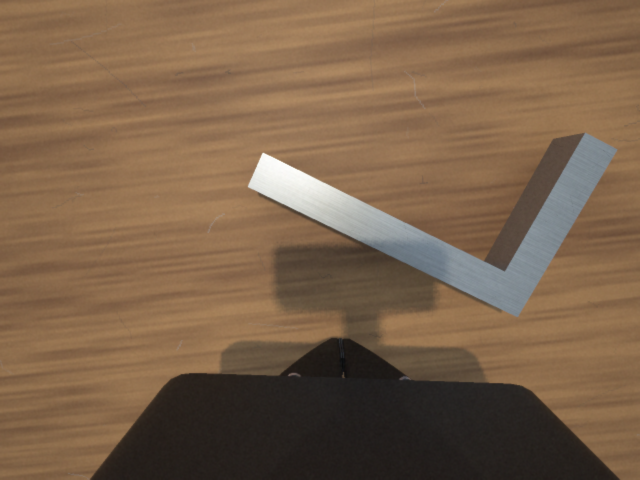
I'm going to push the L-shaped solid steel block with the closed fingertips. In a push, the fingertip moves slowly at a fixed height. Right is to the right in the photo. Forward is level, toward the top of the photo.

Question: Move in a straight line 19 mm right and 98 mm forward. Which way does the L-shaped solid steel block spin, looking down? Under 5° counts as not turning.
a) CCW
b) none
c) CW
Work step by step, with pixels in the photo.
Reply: The push goes from [340, 345] to [387, 121].
In the photo, it goes mostly up.
The center of mass is at [440, 226]. Projected to the push's height, it's at [436, 224].
The push's line passes left of the center of mass.
Pushing up, left of the center of mass, turns it clockwise.
Answer: c

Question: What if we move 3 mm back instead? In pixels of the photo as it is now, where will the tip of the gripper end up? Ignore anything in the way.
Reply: [340, 351]
